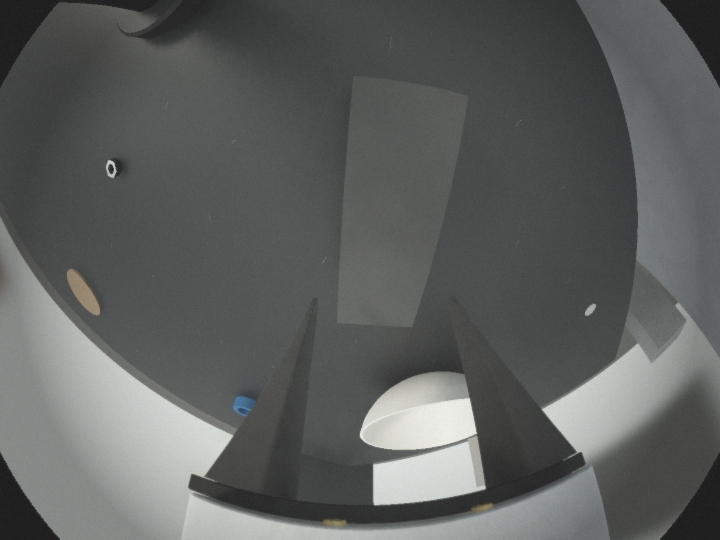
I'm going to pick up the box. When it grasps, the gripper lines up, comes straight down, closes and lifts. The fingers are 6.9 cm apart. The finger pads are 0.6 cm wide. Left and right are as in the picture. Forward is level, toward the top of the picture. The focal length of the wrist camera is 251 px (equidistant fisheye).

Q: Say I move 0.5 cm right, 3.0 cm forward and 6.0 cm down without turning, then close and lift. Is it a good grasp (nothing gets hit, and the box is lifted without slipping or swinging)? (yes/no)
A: yes

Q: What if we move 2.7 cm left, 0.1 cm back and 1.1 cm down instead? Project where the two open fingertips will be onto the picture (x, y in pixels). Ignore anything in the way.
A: [275, 289] and [396, 288]

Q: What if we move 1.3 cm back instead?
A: [320, 318] and [443, 316]

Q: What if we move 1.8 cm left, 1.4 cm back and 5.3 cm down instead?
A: [306, 267] and [400, 265]

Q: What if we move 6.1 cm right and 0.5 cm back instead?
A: [431, 308] and [532, 301]
